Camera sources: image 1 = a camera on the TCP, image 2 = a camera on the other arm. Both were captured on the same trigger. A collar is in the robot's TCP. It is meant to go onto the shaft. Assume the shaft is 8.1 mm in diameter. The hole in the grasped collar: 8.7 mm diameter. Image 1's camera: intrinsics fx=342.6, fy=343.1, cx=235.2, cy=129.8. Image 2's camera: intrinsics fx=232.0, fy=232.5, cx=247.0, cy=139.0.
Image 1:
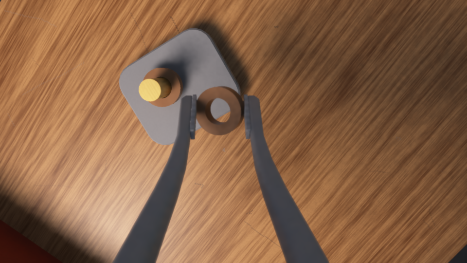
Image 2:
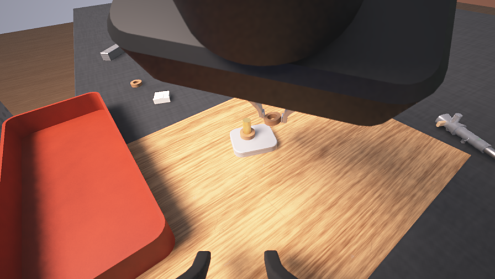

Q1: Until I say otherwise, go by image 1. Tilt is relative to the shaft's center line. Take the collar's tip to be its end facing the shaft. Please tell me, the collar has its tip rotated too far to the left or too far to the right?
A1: Too far to the right.

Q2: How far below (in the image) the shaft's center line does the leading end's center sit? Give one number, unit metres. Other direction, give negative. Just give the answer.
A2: 0.006

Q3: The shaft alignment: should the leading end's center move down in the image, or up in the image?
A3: Up
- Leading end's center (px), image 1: (222, 109)
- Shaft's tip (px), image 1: (149, 90)
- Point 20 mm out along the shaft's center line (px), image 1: (129, 94)
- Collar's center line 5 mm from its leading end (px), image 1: (217, 111)
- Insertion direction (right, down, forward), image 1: [0.07, -0.19, 0.98]
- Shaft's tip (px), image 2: (246, 120)
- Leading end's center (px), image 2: (273, 121)
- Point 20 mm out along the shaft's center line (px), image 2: (245, 102)
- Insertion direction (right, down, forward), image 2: [0.04, 0.74, 0.67]
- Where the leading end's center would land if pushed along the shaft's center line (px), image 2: (272, 127)
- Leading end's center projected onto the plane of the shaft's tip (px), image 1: (224, 106)

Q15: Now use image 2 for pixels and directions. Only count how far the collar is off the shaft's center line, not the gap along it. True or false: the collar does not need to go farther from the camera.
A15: False

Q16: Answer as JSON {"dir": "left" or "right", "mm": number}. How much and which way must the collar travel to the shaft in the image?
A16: {"dir": "left", "mm": 25}

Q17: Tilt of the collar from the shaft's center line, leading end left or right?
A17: Right

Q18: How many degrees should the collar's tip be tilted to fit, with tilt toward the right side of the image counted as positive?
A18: -12°
